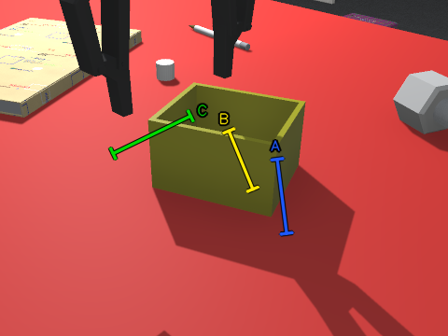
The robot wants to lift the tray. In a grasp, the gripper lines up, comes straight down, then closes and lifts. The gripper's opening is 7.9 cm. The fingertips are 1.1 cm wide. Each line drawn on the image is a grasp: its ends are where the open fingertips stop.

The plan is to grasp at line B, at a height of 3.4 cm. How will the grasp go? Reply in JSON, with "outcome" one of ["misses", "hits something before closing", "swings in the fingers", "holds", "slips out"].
{"outcome": "holds"}
